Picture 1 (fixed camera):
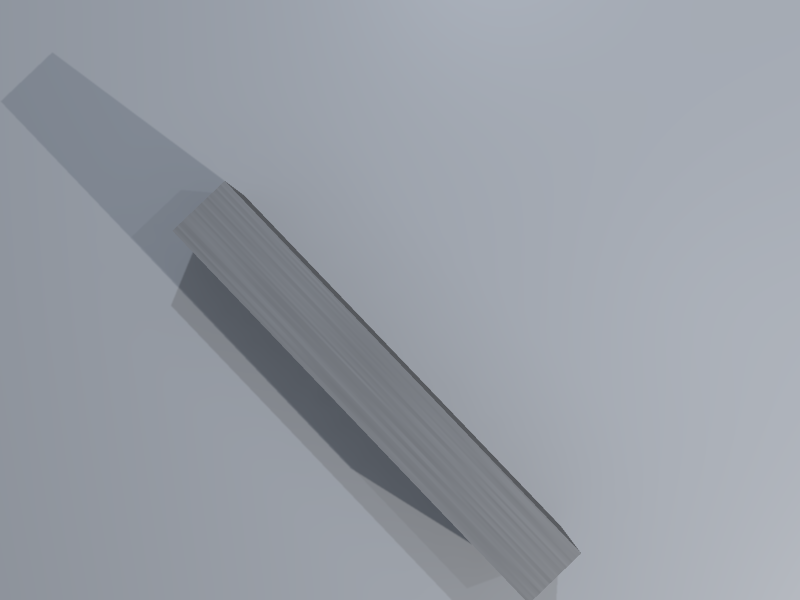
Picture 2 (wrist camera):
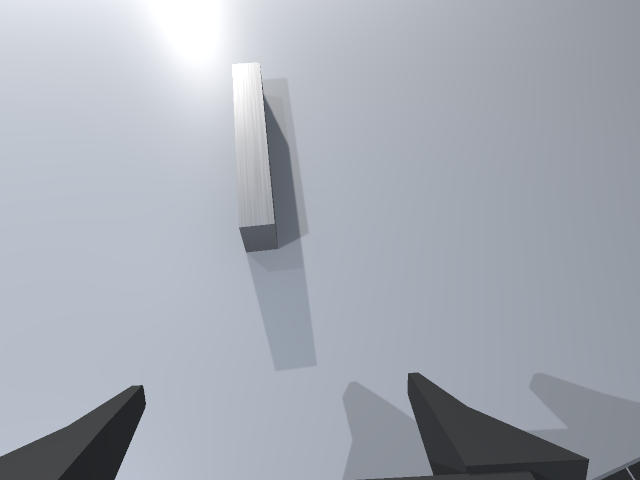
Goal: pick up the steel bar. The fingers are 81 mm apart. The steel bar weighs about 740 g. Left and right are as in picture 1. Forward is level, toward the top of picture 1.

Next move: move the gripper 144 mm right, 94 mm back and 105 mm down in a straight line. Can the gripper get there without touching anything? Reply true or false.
false
